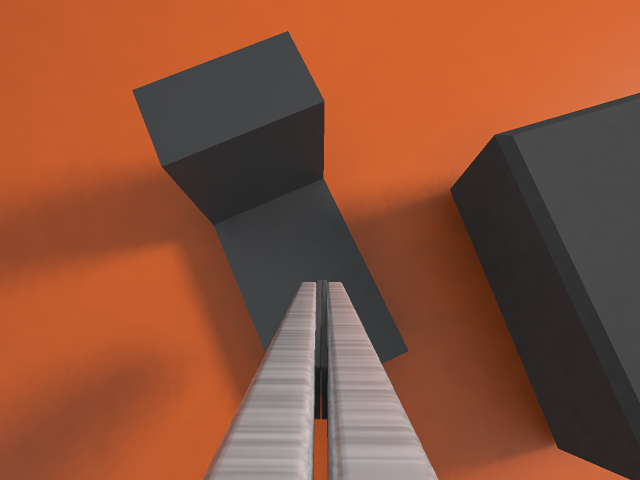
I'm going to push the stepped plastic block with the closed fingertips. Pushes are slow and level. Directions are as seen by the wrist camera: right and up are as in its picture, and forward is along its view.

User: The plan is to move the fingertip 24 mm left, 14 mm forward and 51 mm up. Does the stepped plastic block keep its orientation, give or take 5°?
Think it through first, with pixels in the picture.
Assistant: The push goes from [321, 303] to [245, 137].
In the picture, it goes mostly up.
The center of mass is at [269, 199]. Projected to the push's height, it's at [262, 180].
The push's line passes through the center of mass.
Pushing up, through the center of mass, slides it with almost no turn.
Answer: Yes

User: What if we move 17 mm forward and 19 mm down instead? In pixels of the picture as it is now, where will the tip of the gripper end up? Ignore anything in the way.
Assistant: [321, 353]

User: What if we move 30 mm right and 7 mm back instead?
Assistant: [429, 306]

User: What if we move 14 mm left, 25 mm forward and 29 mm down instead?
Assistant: [280, 376]

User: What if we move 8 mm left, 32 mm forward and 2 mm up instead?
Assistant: [298, 283]
